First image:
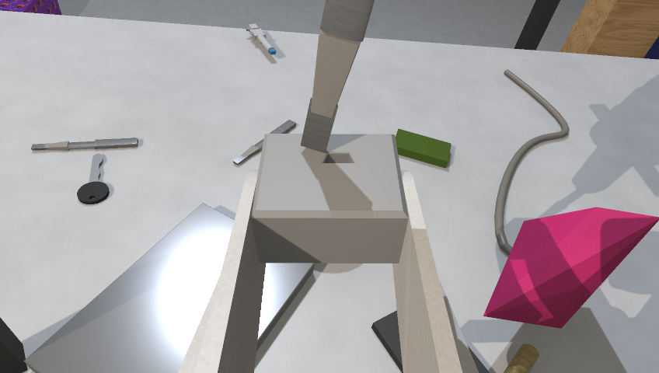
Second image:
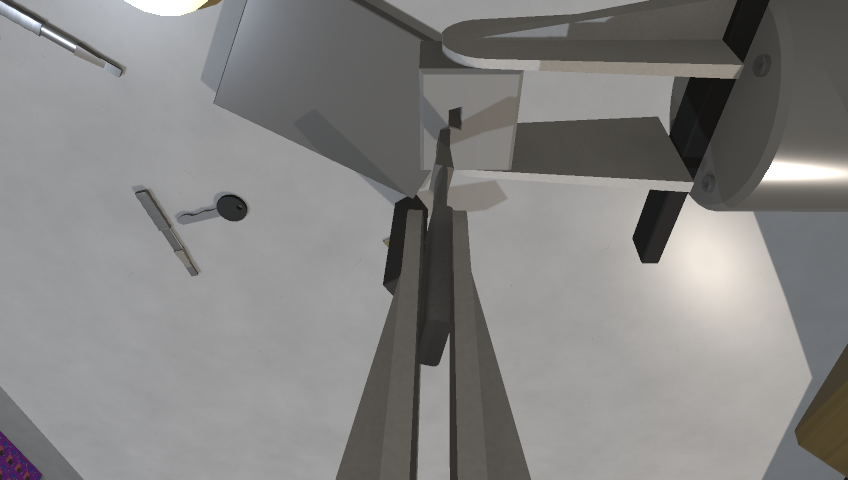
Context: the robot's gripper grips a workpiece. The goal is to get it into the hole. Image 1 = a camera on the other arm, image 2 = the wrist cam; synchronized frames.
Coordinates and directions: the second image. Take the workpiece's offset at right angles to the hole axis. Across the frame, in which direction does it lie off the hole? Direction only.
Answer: left

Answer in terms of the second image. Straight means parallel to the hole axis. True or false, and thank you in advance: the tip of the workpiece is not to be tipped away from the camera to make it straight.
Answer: True

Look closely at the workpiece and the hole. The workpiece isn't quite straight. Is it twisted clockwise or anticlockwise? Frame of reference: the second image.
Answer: clockwise

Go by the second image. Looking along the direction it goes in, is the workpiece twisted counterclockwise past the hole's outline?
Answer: No.

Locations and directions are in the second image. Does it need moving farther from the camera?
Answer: No.
